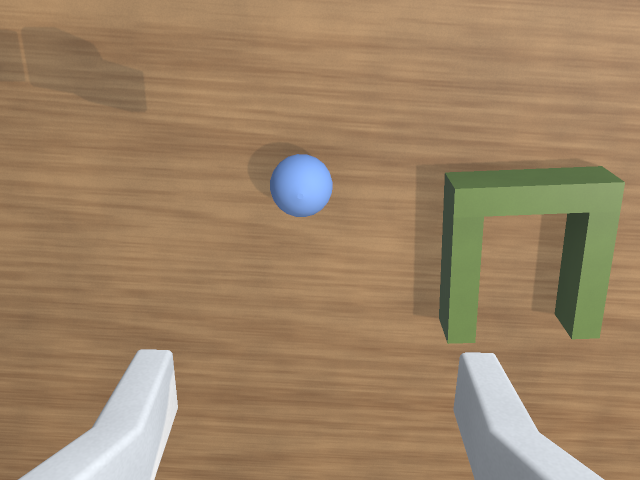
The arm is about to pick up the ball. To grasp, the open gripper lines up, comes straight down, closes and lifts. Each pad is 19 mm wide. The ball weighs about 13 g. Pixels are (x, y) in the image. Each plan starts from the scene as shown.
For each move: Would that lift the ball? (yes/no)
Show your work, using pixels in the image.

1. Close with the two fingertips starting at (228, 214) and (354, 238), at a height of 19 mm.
Way in: clear.
The fingers overlap it by 7 mm from their tips.
They only catch its edge, so the first finger pushes it aside.
Answer: no

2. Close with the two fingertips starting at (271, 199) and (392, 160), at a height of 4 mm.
Way in: clear.
The fingers overlap it by 31 mm from their tips.
Width at the pads: 34 mm
Once gripped, the pads press on it head-on.
Weight: about 13 g
Center of mass: (301, 185), 7 mm horizontally from the middle of where it's gripped
The pads can hold that.
Answer: yes

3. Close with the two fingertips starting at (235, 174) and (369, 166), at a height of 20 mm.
Way in: clear.
The fingers overlap it by 14 mm from their tips.
Width at the pads: 33 mm
Once gripped, the pads press on it about 15° from head-on.
Weight: about 13 g
Center of mass: (301, 185), 8 mm horizontally from the middle of where it's gripped
The pads can hold that.
Answer: yes

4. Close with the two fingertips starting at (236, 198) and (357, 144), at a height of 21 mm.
Way in: clear.
The fingers overlap it by 14 mm from their tips.
Width at the pads: 33 mm
Once gripped, the pads press on it about 15° from head-on.
Weight: about 13 g
Center of mass: (301, 185), 8 mm horizontally from the middle of where it's gripped
The pads can hold that.
Answer: yes

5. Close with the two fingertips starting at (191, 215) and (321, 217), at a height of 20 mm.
Way in: a finger hits the ball at (322, 206).
Answer: no

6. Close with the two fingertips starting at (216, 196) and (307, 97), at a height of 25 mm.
Way in: clear.
Between the pads: nothing. They close 6 mm to the side of it.
Answer: no

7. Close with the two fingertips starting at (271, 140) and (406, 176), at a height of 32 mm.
Way in: clear.
Between the pads: nothing. They close 7 mm short of it.
Answer: no
